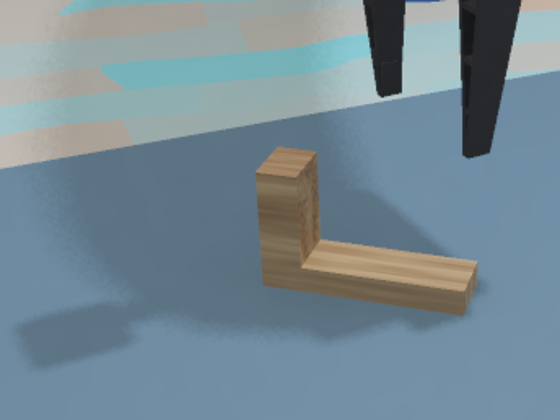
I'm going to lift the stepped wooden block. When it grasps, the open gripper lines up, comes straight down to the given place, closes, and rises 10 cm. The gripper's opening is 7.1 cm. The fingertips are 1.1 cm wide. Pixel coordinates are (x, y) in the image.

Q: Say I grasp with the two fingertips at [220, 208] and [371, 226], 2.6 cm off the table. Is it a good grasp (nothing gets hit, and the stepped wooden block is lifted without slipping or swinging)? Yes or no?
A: Yes
